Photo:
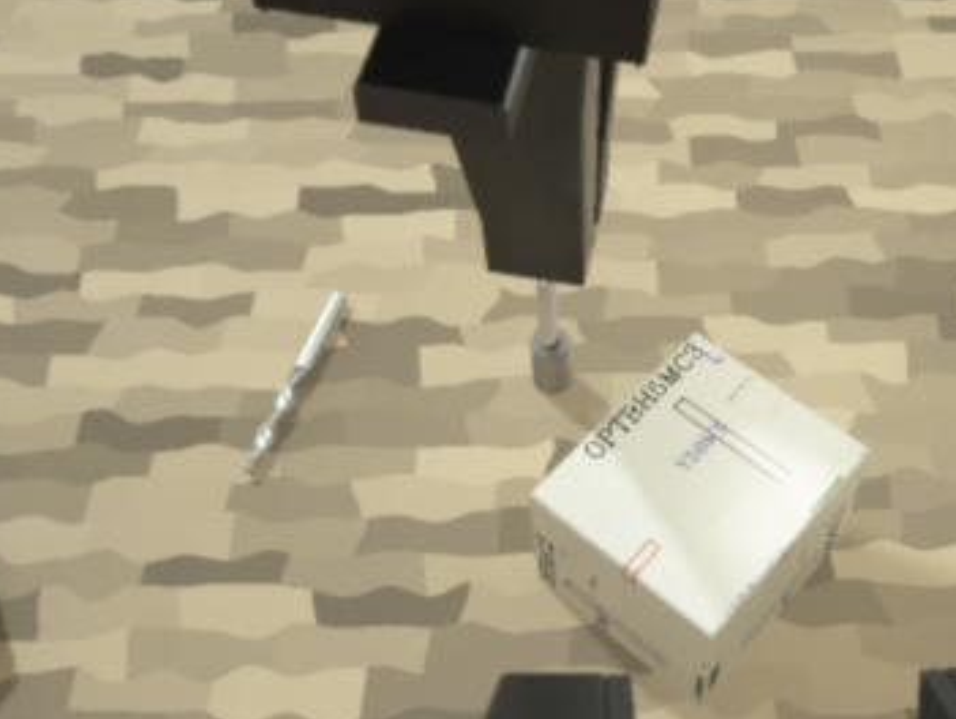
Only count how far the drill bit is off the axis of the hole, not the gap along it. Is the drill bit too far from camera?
No
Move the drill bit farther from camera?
Yes
